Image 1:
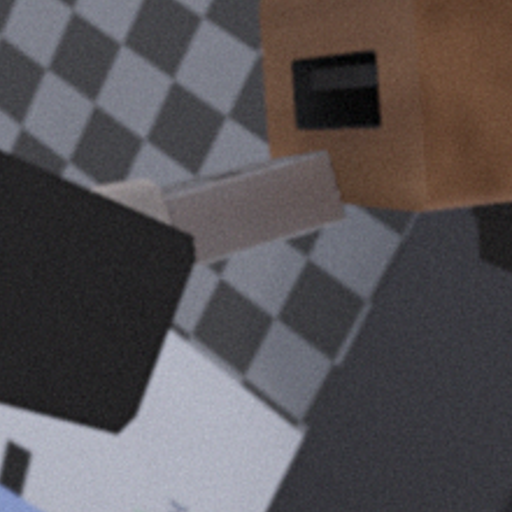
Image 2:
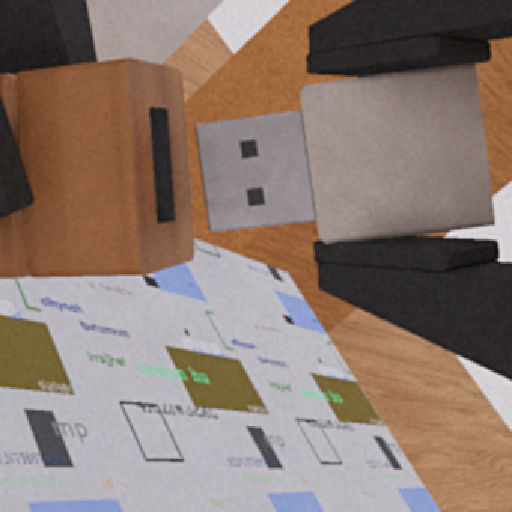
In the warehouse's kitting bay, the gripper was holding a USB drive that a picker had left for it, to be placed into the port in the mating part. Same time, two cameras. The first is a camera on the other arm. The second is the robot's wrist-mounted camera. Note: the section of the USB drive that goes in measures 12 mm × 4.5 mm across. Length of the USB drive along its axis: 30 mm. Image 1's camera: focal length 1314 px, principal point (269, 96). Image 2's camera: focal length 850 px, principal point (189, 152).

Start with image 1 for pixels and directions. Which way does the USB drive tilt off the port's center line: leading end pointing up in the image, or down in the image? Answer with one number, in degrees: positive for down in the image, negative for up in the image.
-9.1
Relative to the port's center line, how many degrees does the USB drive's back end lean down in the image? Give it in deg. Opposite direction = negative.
9.1
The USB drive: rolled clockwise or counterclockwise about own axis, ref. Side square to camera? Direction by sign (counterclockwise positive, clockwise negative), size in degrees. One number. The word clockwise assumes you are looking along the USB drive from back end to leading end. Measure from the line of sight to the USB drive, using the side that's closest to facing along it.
-4.4
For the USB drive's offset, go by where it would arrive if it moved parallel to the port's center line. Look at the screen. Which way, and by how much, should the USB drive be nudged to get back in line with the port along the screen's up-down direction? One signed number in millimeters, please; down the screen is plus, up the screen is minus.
-6.1 mm
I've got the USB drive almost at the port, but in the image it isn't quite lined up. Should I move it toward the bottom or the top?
top
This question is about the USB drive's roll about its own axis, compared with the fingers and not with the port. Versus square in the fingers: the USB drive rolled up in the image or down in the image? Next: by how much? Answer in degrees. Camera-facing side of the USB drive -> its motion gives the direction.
3.9° up
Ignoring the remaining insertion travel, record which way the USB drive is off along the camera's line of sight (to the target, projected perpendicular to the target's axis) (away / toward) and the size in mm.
Away, 1.9 mm
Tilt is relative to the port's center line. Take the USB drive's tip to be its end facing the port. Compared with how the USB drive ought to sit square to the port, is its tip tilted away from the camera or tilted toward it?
Away from the camera
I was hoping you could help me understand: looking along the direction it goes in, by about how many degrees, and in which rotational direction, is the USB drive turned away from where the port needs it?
4.5° counterclockwise
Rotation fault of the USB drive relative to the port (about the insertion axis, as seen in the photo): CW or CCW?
CCW
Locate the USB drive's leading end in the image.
(295, 189)
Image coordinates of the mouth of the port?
(333, 92)
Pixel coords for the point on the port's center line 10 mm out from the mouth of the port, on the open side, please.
(187, 102)
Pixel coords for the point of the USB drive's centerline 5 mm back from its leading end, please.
(227, 209)
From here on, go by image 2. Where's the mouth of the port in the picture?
(162, 165)
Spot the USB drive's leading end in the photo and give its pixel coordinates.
(205, 177)
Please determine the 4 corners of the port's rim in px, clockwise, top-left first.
(148, 106), (167, 108), (175, 220), (156, 224)
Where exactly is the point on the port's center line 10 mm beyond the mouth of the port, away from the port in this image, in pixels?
(250, 158)
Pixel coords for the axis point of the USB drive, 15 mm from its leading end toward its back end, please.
(339, 160)
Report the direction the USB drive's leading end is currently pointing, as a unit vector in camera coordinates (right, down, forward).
[-0.96, 0.13, 0.23]
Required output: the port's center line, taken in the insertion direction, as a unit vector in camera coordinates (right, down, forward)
[-0.92, 0.08, 0.39]
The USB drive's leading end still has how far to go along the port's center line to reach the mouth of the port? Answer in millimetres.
2.4 mm
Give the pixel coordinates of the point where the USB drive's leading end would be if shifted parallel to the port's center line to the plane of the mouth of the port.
(185, 178)
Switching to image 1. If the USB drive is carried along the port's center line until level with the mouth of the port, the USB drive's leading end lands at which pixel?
(328, 186)
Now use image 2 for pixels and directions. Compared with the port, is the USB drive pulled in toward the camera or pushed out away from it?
Pushed out
